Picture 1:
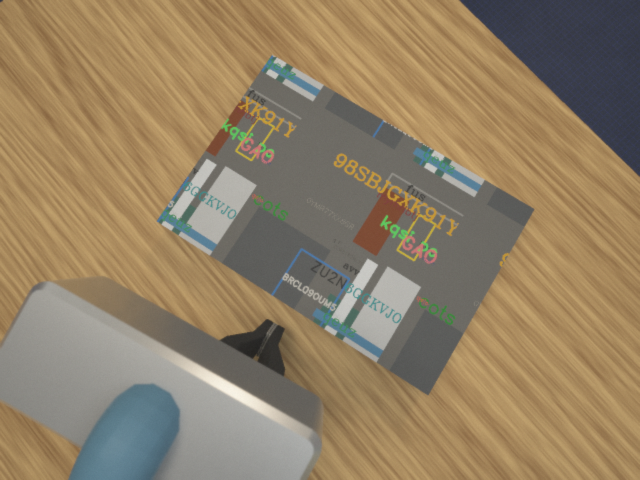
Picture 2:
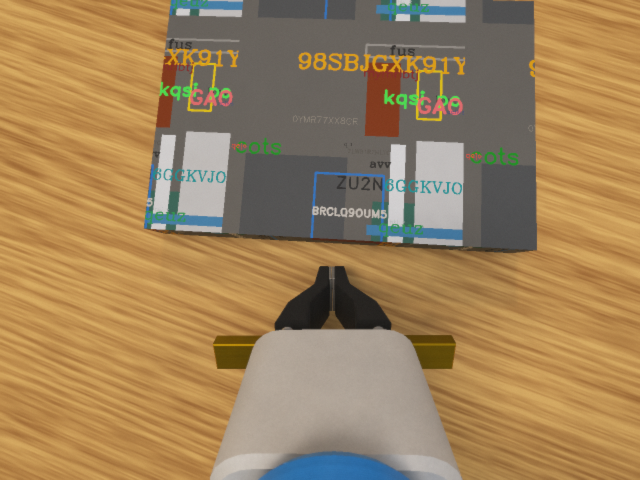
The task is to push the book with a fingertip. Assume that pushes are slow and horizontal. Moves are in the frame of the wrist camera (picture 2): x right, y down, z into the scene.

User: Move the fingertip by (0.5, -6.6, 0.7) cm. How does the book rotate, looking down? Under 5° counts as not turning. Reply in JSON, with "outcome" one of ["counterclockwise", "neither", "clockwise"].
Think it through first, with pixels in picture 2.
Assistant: The push goes from (331, 282) to (339, 166).
In picture 2, it goes mostly up.
The center of mass is at (341, 122).
The push's line passes through the center of mass.
Pushing up, through the center of mass, slides it with almost no turn.
Answer: {"outcome": "neither"}

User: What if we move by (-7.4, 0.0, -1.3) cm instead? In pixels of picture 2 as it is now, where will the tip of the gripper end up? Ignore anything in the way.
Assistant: (189, 285)
